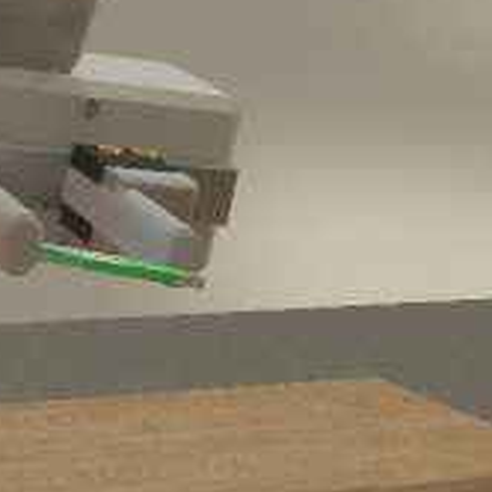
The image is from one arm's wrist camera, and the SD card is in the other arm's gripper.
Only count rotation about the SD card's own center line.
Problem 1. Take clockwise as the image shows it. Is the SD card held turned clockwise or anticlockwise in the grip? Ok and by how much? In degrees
4.5° clockwise
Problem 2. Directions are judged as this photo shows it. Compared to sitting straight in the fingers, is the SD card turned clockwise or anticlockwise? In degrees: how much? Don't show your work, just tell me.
4.5° clockwise
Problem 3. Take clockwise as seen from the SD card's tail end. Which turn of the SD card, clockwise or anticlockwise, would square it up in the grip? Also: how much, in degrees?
4.5° clockwise
